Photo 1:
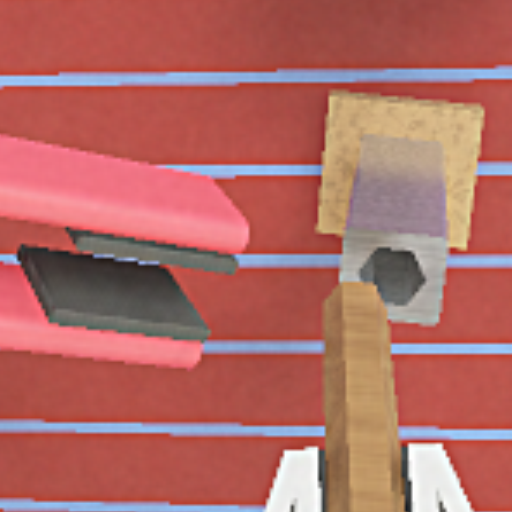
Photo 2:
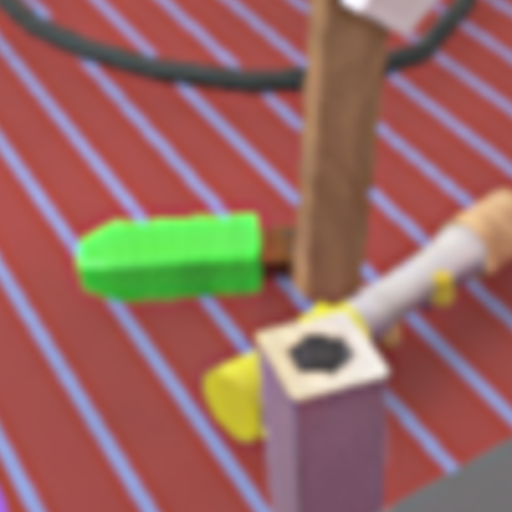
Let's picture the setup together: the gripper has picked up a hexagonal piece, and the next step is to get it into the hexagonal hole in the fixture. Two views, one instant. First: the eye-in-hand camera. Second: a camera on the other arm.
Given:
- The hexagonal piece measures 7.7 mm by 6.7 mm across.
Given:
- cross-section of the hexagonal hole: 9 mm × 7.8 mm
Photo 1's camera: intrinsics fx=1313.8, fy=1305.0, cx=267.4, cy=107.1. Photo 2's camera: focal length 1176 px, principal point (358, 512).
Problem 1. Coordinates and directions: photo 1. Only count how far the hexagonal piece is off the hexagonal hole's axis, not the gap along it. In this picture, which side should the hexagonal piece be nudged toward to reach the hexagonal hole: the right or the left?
It should be nudged toward the right.

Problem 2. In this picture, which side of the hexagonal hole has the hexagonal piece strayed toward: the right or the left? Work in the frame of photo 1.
It has strayed toward the left.

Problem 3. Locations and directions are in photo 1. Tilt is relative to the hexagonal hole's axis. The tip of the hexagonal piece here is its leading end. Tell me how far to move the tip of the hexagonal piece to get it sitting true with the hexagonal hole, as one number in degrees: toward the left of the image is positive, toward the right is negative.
-5°

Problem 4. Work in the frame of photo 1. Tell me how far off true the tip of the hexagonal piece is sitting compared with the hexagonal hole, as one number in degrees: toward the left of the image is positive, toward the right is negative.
5°

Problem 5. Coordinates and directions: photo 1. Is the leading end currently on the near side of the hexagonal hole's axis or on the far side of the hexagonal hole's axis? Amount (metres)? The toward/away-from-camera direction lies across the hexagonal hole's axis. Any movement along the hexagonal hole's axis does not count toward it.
near side, 0.001 m

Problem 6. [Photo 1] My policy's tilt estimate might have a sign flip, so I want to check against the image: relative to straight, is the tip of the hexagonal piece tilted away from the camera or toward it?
The tip is tilted toward the camera.

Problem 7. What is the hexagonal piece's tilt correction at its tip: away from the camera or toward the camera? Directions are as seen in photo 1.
The tip needs 8° away from the camera.

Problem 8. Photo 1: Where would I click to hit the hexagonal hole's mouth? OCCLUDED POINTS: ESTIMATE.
(391, 276)

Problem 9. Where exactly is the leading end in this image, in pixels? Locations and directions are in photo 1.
(354, 304)

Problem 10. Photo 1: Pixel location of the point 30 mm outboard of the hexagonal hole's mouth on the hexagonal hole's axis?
(385, 380)

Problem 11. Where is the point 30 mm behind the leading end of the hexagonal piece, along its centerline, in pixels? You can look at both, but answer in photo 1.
(363, 463)

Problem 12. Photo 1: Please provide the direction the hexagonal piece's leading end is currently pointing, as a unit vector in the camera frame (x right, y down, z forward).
[0.03, -0.39, 0.92]

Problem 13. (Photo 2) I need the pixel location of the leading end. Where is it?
(326, 293)

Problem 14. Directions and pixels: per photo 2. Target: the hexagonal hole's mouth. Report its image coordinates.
(320, 353)

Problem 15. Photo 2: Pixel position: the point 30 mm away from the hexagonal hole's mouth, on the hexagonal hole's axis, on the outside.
(312, 121)

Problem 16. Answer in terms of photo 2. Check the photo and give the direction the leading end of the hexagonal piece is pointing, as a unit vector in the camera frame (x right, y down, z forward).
[-0.09, 0.79, 0.61]

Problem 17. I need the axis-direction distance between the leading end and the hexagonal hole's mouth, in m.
0.012 m

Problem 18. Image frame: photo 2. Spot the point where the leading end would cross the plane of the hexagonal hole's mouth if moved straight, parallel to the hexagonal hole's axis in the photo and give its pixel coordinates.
(329, 375)

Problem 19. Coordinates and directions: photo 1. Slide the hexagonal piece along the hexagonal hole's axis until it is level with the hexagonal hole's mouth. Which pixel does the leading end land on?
(359, 268)

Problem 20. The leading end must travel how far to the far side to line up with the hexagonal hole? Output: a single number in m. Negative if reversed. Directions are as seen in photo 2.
+0.004
